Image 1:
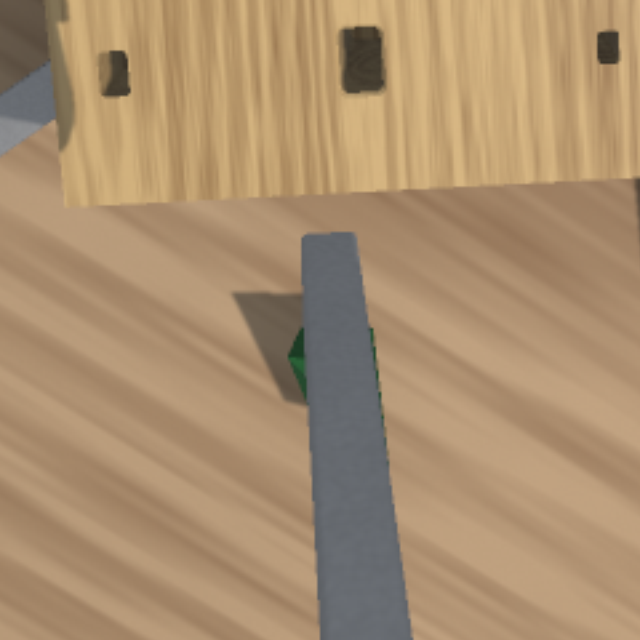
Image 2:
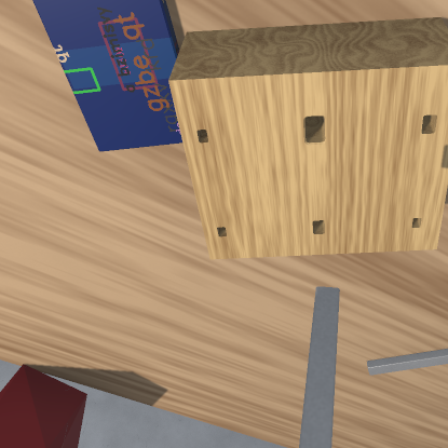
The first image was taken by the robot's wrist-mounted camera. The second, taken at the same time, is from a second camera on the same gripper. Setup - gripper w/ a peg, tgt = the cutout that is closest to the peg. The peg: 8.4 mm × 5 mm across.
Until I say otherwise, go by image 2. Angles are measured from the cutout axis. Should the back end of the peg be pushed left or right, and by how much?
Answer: Right, 6°
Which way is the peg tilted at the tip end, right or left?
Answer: Right
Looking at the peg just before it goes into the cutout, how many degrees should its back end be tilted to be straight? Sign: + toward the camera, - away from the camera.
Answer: -7°
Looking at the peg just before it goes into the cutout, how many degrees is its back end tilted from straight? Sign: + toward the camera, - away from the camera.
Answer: +7°
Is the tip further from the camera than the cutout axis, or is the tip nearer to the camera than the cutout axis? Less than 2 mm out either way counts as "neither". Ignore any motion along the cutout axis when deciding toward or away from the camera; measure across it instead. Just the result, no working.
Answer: neither
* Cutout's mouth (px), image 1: (360,60)
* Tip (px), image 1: (329,273)
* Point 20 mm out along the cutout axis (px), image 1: (354,103)
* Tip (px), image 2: (327,301)
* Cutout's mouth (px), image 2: (315,130)
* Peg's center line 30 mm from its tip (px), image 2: (317,430)
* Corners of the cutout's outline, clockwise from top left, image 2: (304,117), (324,116), (325,142), (306,143)
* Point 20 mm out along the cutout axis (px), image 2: (317,168)
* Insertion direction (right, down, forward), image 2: [-0.01, -0.65, 0.76]
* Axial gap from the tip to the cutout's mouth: 0.0684 m
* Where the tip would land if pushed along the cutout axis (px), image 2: (315,127)
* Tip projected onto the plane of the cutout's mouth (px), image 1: (360,67)
